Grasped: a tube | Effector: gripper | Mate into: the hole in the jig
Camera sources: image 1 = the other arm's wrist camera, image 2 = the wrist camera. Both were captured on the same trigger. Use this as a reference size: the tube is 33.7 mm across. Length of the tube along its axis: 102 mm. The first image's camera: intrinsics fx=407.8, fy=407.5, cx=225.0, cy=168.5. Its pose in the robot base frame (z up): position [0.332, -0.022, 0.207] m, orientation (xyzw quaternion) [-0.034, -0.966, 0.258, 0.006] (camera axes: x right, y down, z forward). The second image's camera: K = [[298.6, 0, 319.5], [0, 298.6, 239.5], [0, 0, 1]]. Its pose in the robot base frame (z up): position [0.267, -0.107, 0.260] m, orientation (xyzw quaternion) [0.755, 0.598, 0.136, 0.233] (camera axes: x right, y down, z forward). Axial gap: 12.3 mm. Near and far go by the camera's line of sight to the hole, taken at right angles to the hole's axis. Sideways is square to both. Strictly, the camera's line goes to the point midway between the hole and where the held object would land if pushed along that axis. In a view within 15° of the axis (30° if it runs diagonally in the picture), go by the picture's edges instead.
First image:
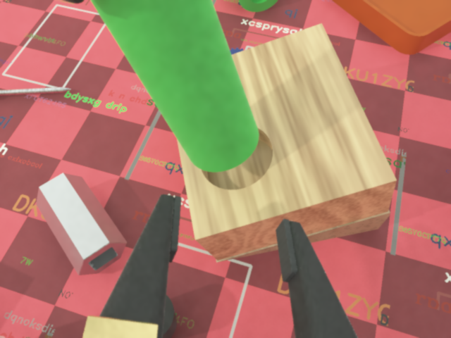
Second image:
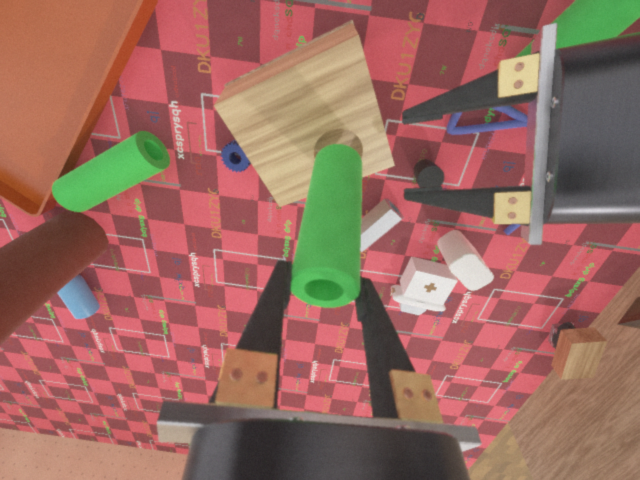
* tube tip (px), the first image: (222, 140)
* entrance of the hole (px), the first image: (235, 155)
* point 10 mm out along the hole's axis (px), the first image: (230, 145)
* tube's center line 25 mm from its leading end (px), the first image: (204, 103)
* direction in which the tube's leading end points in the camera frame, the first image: [0.29, 0.55, 0.78]
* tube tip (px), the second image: (338, 165)
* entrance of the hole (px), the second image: (338, 152)
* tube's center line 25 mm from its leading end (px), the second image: (335, 188)
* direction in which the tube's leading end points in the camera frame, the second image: [0.11, -0.74, 0.66]
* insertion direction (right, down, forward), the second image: [-0.02, -0.70, 0.72]
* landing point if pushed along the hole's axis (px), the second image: (337, 156)
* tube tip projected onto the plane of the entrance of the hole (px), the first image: (228, 153)

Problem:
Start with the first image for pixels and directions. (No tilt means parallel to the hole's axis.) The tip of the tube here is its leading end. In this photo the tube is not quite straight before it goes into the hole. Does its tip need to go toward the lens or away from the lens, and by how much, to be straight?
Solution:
Away from the lens, 8°

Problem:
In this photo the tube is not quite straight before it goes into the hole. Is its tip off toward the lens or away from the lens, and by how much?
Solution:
Toward the lens, 8°

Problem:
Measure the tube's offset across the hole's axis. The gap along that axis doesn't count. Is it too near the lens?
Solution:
No

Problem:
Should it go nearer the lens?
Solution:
Yes
